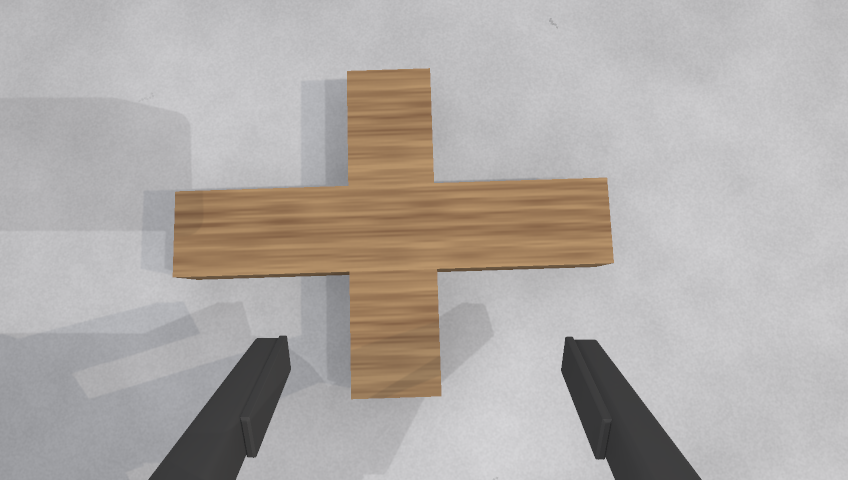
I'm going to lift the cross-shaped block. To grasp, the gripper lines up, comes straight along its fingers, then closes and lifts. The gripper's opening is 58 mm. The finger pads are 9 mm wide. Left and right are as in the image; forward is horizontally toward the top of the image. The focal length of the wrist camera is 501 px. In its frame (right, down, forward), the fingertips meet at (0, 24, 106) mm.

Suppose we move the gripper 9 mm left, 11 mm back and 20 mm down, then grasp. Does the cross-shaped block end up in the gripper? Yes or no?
Yes

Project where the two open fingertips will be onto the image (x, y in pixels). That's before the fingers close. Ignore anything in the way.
(272, 389) and (505, 390)

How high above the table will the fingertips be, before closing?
11 mm

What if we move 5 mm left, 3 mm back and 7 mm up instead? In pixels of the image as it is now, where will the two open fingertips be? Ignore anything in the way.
(253, 371) and (546, 372)

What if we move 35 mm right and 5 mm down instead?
(453, 350) and (715, 351)
